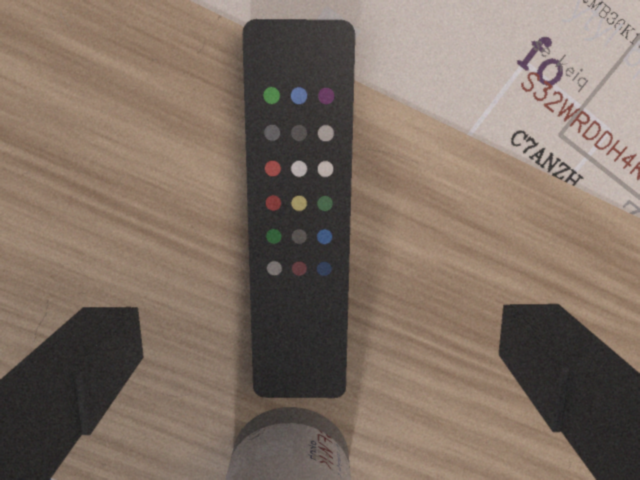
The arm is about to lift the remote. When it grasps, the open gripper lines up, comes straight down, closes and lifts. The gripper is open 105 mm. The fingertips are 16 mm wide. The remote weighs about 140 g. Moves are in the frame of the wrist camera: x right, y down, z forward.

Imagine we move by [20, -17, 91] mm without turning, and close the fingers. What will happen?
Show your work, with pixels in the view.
Open fingertips: [252, 261] and [473, 259]
Their height above the table: 22 mm
Way in: clear.
Between the pads: nothing. They close 3 mm short of it.
Answer: The fingers miss it, and close on air.

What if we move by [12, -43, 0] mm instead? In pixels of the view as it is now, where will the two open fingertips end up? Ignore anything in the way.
[182, 183] and [541, 181]

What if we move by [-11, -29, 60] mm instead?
[166, 236] and [420, 234]

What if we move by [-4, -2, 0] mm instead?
[129, 324] and [487, 321]

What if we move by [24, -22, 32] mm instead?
[241, 254] and [535, 252]

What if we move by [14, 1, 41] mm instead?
[218, 314] and [497, 312]

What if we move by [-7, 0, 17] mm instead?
[137, 322] and [459, 320]

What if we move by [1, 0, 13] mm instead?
[160, 324] and [489, 322]
